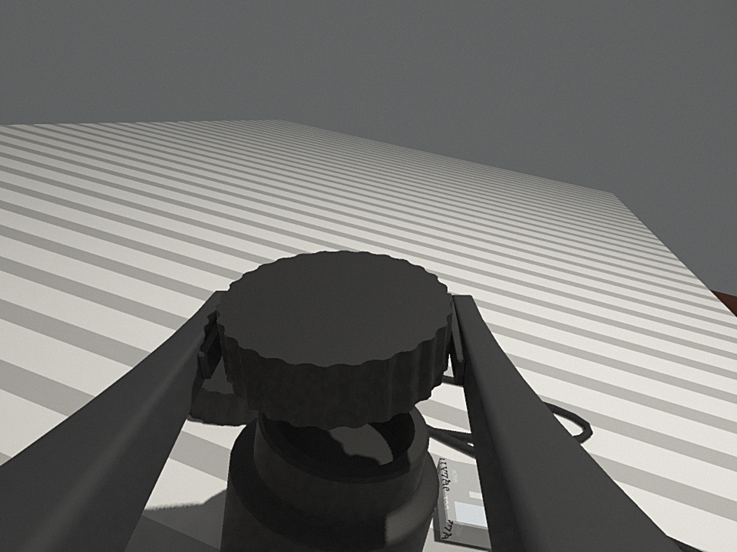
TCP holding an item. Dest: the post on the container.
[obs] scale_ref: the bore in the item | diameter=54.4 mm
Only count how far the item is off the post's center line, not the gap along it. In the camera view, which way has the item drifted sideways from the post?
To the left
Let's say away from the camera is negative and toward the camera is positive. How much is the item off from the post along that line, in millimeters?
+9.2 mm
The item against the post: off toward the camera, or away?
toward the camera
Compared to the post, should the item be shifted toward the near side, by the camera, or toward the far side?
Toward the far side, 9.2 mm.
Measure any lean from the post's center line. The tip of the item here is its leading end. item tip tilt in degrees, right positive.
10
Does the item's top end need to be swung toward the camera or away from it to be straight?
The top end needs to be swung away from the camera.
